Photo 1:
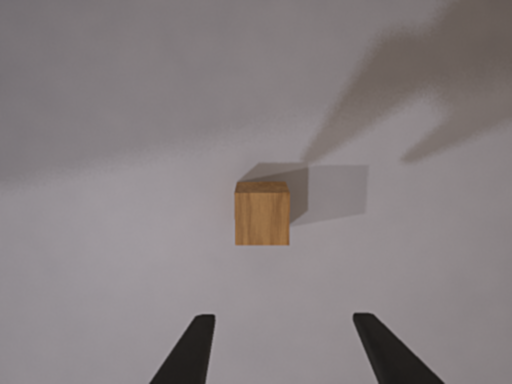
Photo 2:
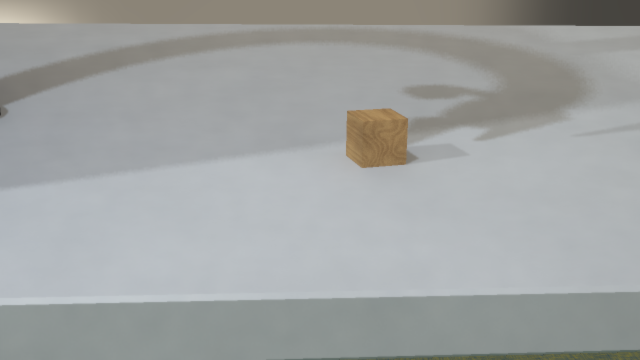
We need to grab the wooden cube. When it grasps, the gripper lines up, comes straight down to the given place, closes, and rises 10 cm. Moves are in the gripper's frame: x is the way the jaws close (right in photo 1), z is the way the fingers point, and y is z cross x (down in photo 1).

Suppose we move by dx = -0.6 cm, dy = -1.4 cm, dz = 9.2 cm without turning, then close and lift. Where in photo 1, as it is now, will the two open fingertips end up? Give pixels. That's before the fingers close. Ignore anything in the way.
(221, 205) and (301, 204)

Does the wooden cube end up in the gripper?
Yes
